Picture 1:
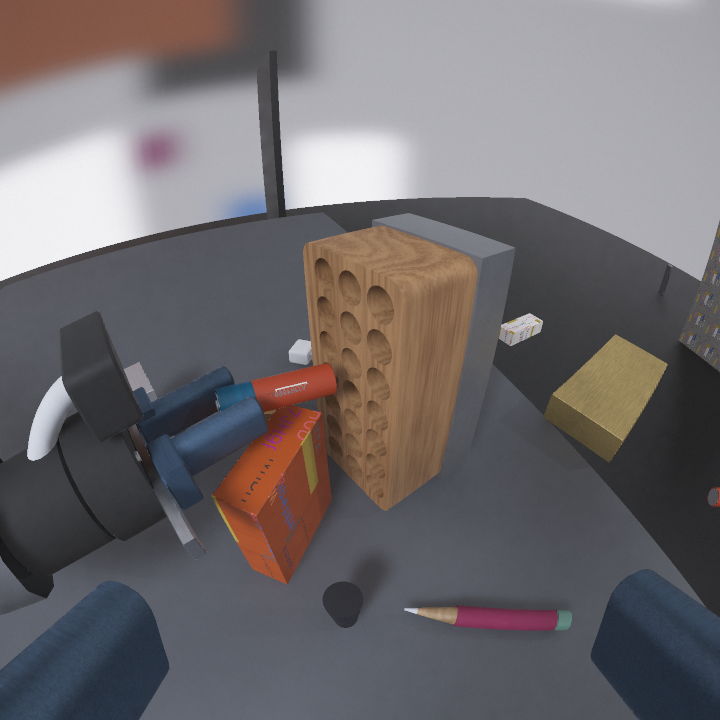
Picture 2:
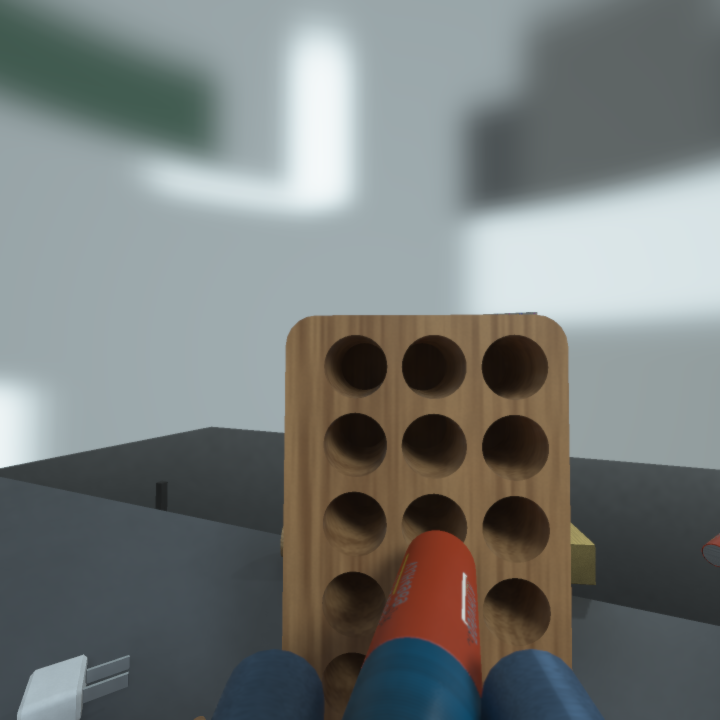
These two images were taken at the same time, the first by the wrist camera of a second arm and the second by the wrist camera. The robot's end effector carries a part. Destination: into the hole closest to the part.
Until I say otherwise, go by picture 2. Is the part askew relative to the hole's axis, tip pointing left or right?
Right
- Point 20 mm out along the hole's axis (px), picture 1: [322, 376]
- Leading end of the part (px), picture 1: [330, 378]
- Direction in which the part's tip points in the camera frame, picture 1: [0.89, -0.21, 0.40]
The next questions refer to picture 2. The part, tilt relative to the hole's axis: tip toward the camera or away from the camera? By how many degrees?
Away, 7.1°
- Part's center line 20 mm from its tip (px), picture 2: [432, 609]
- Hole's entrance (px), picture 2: [434, 526]
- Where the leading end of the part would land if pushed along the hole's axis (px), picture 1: [351, 368]
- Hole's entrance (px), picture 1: [351, 363]
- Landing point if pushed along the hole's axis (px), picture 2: [432, 540]
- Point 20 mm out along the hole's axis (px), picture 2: [443, 561]
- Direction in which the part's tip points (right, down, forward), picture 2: [0.26, 0.10, 0.96]
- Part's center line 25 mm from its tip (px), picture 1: [289, 388]
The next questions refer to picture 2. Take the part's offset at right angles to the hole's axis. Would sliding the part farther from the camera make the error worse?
Yes
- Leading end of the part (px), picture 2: [439, 566]
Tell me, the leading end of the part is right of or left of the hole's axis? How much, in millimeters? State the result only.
Left, 1.4 mm
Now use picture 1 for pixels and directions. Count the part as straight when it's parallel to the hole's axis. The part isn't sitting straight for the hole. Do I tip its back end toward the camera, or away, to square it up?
Toward
